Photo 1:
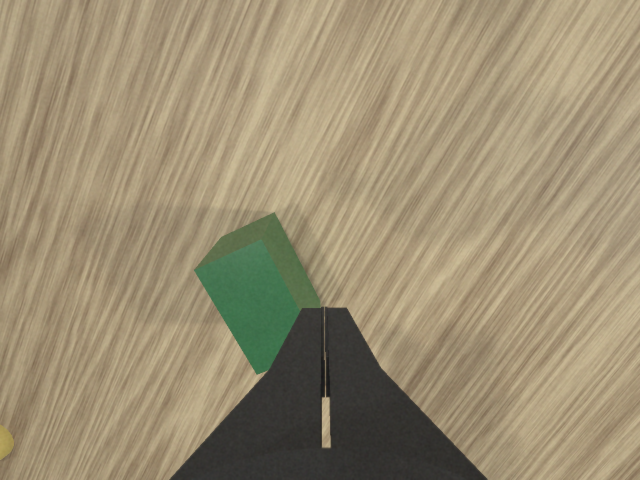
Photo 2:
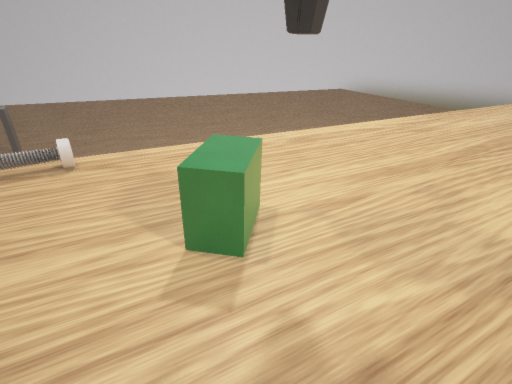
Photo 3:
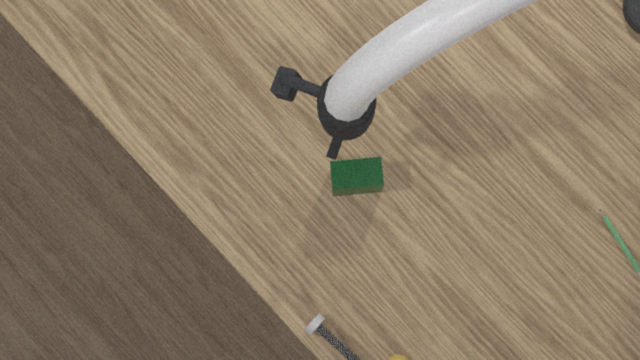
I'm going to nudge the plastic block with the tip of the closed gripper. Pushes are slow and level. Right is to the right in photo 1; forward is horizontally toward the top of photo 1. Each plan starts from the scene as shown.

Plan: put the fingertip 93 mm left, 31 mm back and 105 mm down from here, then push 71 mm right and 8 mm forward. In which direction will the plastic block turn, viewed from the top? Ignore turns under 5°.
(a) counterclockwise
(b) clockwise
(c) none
b

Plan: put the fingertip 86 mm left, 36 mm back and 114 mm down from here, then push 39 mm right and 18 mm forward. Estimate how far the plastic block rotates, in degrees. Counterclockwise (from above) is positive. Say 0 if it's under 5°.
-34

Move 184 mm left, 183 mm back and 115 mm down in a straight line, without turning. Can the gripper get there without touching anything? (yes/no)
yes

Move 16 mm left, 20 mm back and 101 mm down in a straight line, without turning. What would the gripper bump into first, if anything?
The plastic block

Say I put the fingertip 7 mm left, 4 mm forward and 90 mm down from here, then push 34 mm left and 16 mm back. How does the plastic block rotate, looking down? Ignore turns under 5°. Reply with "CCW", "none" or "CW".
CCW

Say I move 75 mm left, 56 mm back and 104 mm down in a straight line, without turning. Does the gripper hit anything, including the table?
Yes
